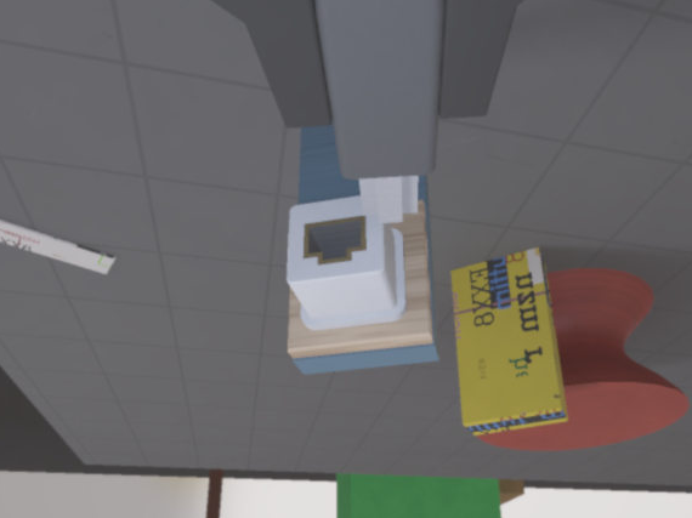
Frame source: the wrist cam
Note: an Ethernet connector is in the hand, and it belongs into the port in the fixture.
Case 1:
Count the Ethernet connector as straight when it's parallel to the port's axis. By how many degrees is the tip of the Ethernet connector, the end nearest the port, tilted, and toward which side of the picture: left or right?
8° to the left
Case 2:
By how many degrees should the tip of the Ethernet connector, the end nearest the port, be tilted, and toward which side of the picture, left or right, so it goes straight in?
8° to the right
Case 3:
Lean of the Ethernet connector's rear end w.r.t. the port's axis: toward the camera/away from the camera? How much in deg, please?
toward, 3°
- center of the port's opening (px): (334, 236)
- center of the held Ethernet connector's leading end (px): (389, 202)
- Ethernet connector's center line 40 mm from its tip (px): (381, 31)
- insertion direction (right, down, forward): [0.19, 0.36, 0.91]
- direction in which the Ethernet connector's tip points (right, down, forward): [0.04, 0.35, 0.94]
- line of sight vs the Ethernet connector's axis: 39°
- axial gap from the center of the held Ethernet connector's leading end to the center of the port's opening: 3.3 mm
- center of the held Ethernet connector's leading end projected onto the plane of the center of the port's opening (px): (392, 212)
